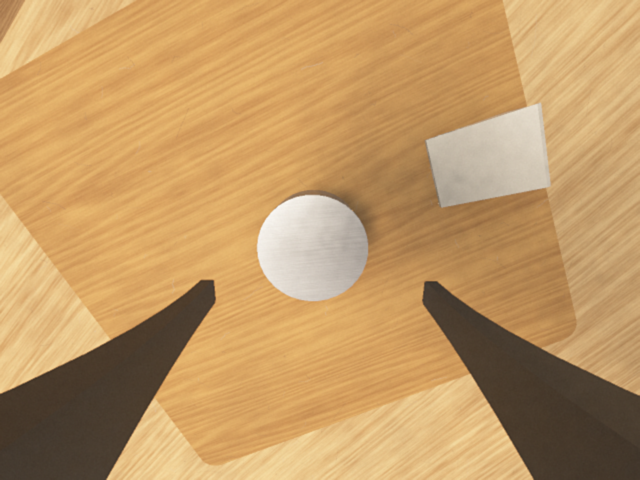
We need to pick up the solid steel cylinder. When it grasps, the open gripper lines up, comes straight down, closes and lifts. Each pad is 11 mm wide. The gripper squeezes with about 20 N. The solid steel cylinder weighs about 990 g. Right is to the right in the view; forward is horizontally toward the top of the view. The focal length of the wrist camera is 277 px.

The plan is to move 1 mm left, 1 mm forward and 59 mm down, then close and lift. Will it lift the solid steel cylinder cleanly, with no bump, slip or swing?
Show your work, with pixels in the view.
Open fingertips: [246, 247] and [387, 248]
Their height above the table: 29 mm
Way in: clear.
The fingers overlap it by 6 mm from their tips.
Width at the pads: 67 mm
Once gripped, the pads press on it head-on.
Weight: about 990 g
Center of mass: [313, 242], 0 mm horizontally from the middle of where it's gripped
The pads can hold that.
Answer: Yes

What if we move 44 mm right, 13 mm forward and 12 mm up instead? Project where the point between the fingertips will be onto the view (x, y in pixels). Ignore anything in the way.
[436, 271]

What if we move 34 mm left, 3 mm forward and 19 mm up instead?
[224, 306]
